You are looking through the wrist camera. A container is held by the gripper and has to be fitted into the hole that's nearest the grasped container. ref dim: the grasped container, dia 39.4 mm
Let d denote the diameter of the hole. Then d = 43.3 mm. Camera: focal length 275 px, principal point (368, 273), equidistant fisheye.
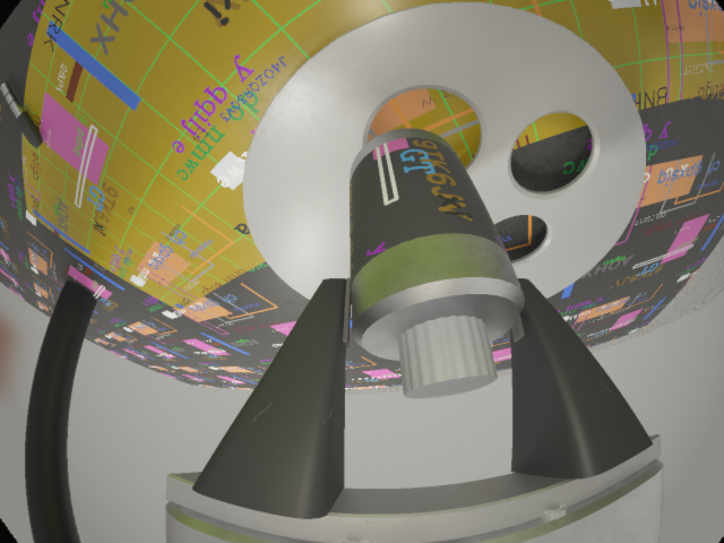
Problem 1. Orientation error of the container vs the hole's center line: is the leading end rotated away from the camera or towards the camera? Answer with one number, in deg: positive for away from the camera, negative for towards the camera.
0.9
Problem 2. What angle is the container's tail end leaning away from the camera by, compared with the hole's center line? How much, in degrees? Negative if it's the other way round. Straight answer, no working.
-0.9
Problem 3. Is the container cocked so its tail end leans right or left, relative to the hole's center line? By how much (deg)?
4.2° right
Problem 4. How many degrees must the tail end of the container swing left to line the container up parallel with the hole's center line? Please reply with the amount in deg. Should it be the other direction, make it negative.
4.2
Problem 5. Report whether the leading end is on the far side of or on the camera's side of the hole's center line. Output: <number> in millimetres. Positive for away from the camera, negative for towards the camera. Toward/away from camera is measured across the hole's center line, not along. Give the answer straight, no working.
5.2
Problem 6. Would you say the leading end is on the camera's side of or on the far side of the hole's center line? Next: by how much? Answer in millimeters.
5.2 mm to the far side
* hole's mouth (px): (427, 144)
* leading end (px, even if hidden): (405, 175)
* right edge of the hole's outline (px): (483, 136)
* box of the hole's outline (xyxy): [368, 90, 483, 188]
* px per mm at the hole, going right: 2.7
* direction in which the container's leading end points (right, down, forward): [-0.05, -0.81, 0.58]
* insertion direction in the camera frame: [0.01, -0.83, 0.55]
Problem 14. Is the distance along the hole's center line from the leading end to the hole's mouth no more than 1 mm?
no
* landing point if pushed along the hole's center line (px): (403, 160)
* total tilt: 4.2°
